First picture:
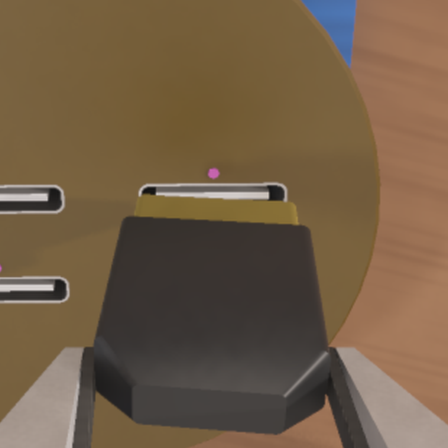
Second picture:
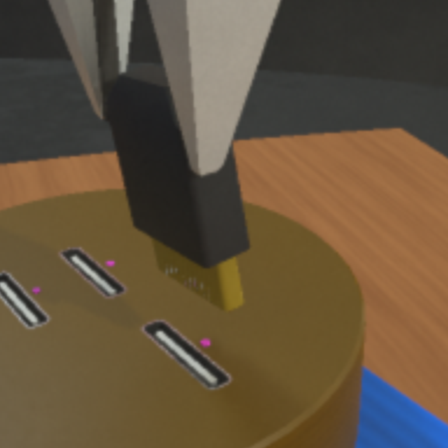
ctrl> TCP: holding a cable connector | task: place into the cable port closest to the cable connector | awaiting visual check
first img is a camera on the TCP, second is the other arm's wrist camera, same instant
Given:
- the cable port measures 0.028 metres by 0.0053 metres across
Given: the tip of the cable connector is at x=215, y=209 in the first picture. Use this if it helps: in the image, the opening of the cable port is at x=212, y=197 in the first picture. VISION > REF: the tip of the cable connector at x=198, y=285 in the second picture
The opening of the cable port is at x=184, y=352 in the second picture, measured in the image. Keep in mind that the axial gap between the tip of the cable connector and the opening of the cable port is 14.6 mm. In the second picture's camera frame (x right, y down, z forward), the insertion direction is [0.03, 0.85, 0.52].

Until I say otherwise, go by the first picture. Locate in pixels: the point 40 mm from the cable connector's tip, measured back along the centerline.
x=209, y=376
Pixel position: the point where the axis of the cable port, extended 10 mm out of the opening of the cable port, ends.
x=217, y=222
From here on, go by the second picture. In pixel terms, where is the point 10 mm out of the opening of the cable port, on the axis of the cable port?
x=181, y=313
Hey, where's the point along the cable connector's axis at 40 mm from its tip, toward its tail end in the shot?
x=161, y=102
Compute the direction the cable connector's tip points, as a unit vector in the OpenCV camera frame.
[0.15, 0.86, 0.49]
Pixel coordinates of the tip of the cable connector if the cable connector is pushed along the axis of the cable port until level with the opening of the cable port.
x=202, y=342
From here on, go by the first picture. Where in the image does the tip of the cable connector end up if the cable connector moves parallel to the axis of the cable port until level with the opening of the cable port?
x=209, y=173
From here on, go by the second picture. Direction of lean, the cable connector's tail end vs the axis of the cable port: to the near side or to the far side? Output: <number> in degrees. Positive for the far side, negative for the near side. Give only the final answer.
2.5
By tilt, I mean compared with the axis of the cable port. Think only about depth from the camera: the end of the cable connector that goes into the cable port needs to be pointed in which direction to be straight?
Away from the camera
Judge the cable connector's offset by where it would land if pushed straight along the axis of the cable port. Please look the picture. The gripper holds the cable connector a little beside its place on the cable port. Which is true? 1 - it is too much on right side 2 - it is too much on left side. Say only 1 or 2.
1
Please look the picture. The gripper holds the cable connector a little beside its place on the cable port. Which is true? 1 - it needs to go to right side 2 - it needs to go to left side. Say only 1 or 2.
2
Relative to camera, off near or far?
Far
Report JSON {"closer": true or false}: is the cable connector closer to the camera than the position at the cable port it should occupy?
{"closer": false}
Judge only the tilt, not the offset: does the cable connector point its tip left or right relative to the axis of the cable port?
right
